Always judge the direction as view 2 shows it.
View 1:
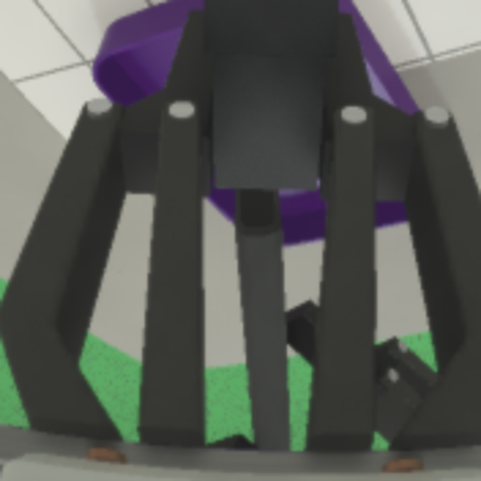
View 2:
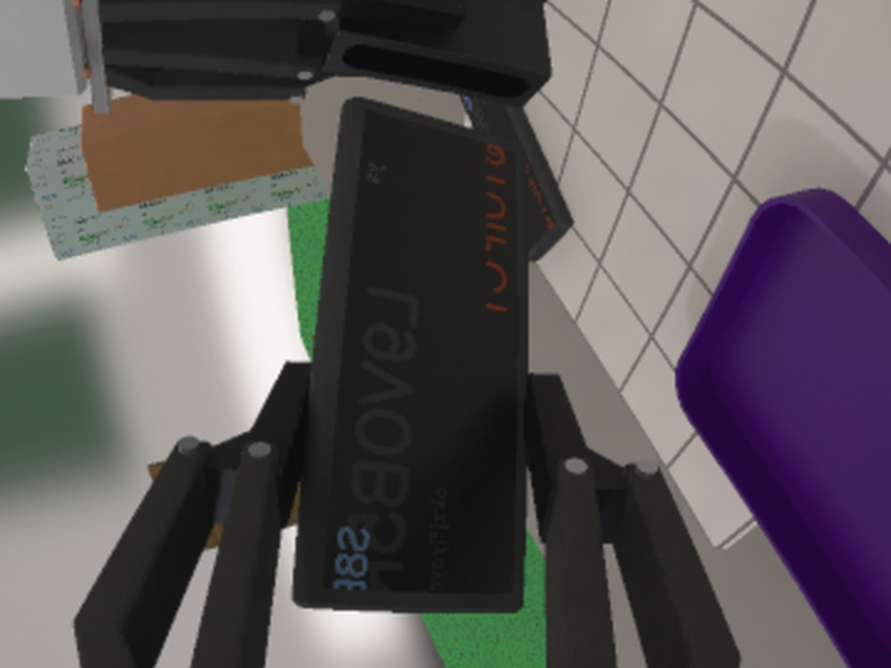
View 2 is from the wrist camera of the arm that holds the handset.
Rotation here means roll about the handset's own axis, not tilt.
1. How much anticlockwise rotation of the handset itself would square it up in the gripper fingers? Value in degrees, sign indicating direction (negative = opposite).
+22.4

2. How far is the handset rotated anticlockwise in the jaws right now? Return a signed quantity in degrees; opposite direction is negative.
-22.4
